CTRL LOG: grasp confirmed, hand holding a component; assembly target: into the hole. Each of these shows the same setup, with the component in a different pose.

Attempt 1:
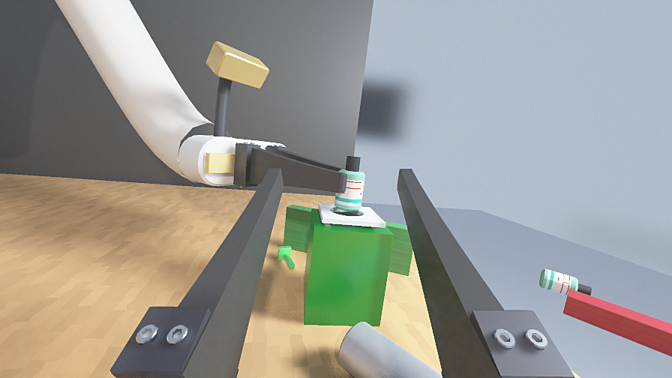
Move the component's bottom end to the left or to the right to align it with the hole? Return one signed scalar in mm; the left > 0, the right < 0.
0.0
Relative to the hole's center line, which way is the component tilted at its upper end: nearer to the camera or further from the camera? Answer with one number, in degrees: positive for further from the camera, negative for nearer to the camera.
0

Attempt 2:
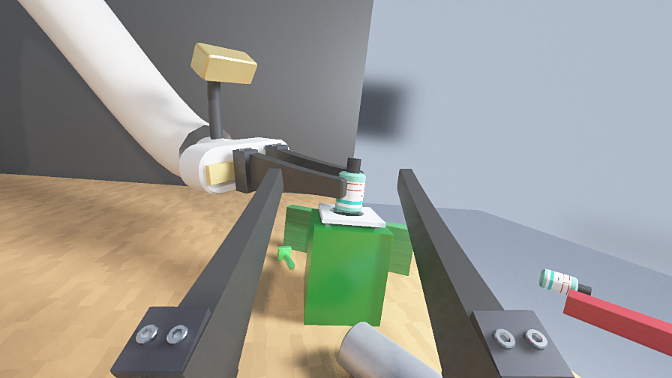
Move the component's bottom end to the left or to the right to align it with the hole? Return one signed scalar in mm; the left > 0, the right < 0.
0.8
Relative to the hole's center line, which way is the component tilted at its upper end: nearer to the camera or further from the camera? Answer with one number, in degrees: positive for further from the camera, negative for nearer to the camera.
0

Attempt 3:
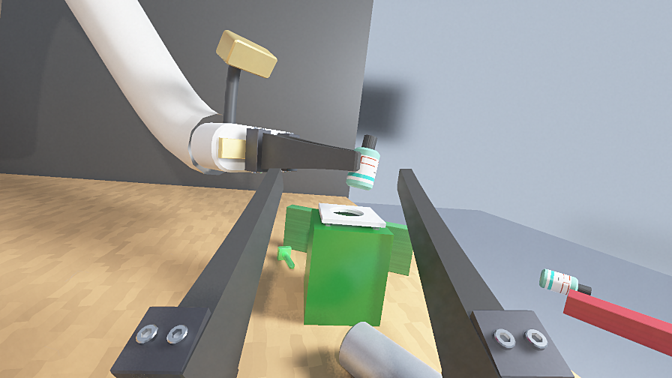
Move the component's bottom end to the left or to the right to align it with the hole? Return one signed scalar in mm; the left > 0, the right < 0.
7.1
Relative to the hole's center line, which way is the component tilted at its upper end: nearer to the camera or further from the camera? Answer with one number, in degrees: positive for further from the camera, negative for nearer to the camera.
12

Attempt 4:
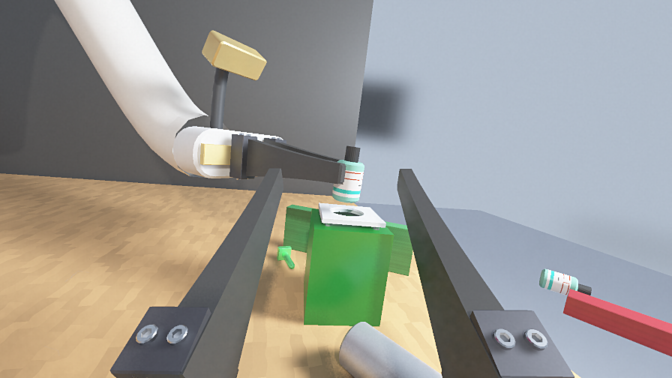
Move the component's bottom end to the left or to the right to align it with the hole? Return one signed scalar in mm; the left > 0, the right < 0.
-2.7
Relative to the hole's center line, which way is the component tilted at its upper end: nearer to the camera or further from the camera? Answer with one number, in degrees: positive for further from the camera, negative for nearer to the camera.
-1

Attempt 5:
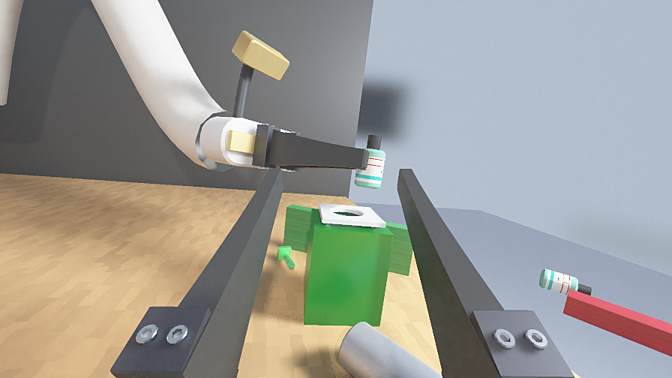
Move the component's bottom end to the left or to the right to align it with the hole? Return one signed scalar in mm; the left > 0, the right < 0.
14.4
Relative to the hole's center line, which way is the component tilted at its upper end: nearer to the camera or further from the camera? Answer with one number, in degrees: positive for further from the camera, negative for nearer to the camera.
5

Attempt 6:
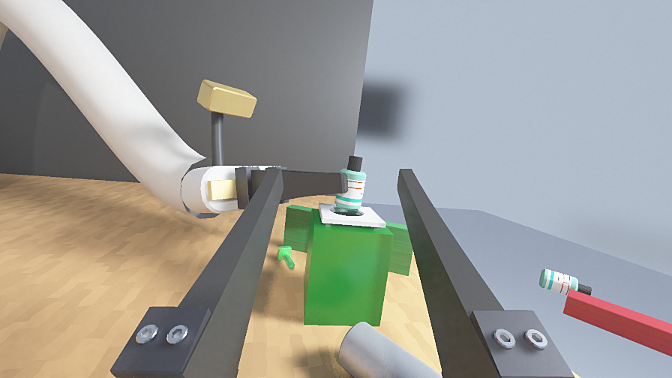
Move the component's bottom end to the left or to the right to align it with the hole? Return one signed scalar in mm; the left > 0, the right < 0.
-0.2
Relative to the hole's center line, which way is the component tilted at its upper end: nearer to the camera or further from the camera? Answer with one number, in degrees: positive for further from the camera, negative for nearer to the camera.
-1

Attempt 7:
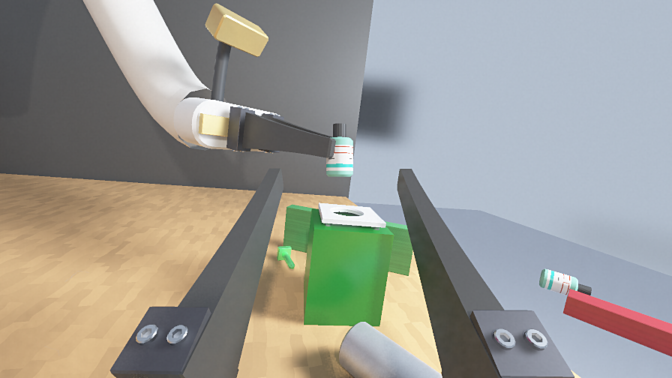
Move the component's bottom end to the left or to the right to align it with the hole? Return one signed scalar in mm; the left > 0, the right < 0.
-10.0
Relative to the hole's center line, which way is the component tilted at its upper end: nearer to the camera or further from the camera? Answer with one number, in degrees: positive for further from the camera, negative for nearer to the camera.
6

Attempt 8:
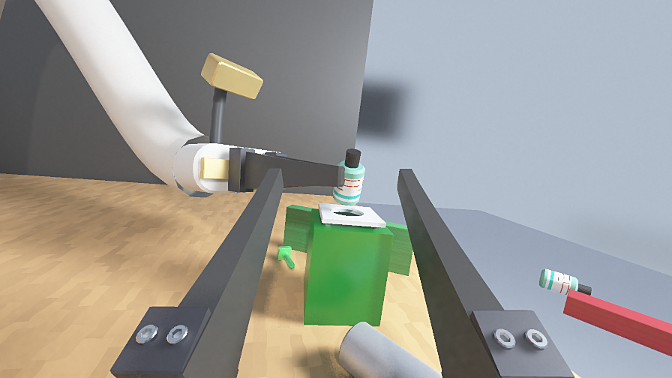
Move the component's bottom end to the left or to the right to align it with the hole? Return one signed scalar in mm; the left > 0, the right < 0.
-2.4
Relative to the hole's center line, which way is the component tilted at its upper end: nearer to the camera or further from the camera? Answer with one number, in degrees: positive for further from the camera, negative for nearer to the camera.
-21
